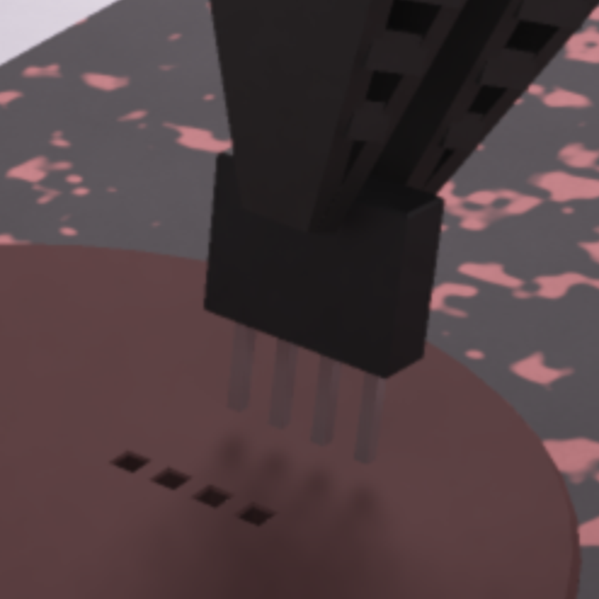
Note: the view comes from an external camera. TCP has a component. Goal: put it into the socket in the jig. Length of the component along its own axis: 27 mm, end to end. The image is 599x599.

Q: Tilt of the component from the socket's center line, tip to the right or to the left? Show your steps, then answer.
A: Tip at (300, 432)
20 mm back along its center line: (321, 245)
If it were straight, that would be at (308, 249)
The difference has a component of 12.4 px to the right
At about 10.8 px/mm, that's 12.4 / 10.8 = 1.1 mm
Its top leans asin(1.1 / 20) = 3° that way, so its tip points to the left
Answer: Left
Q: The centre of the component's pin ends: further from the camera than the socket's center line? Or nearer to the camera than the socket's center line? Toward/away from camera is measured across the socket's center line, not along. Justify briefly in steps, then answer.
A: Tip at (300, 432), socket at (191, 487)
Gap along the axis ≈ 2.0 mm
Pushed straight in, it lands at (299, 449)
Its miss has a component of 40.1 px further from the camera
Scale that way ≈ 5.38 px/mm
Offset = 40.1 / 5.38 = 7.5 mm
Answer: Further
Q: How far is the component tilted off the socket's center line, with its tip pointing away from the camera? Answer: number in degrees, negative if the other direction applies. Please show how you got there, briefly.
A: Tip at (300, 432)
20 mm back along its center line: (321, 245)
If it were straight, that would be at (308, 249)
The difference has a component of 5.1 px further from the camera
At about 4.84 px/mm, that's 5.1 / 4.84 = 1.1 mm
Its top leans asin(1.1 / 20) = 3° that way, so its tip points nearer to the camera
Answer: -3
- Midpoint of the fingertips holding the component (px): (322, 222)
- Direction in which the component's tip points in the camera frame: [-0.01, 0.85, 0.53]
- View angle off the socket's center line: 58°
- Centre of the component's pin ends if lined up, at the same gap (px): (192, 470)
